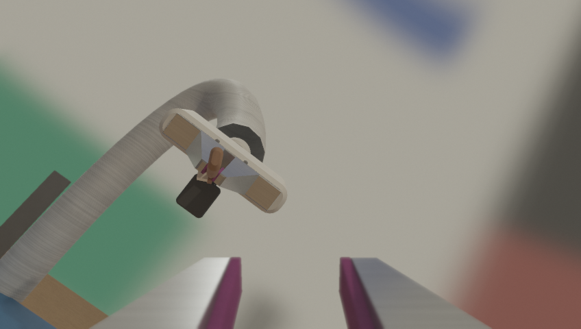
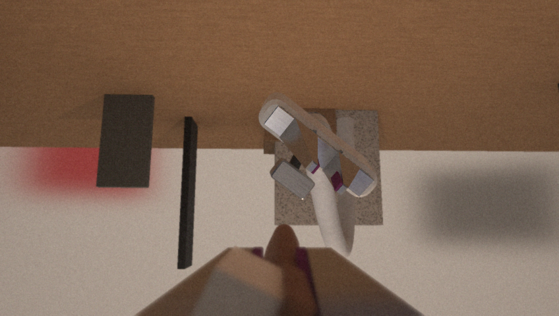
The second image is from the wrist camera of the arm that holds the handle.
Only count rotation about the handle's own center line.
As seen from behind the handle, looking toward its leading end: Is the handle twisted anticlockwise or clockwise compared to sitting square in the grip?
clockwise
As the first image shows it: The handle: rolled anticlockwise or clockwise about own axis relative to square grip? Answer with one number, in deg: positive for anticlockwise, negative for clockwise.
+26
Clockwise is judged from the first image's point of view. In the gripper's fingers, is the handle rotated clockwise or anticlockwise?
anticlockwise
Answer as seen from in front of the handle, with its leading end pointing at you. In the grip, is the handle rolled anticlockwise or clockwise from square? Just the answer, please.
anticlockwise
